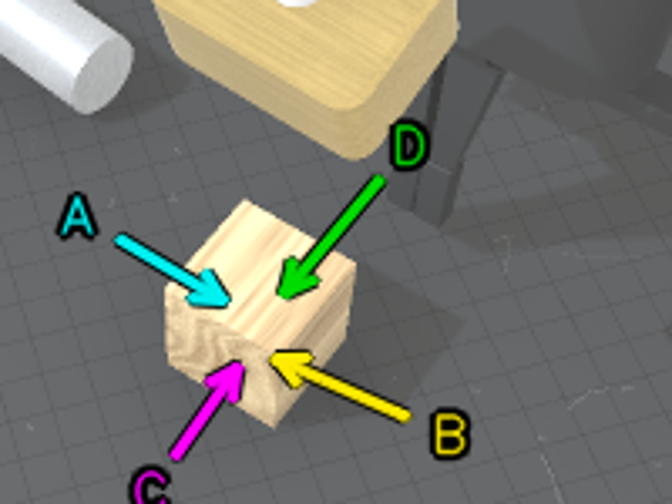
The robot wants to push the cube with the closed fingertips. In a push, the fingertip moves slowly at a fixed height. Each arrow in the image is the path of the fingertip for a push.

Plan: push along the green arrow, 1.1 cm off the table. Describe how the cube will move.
It slides along with almost no turn.
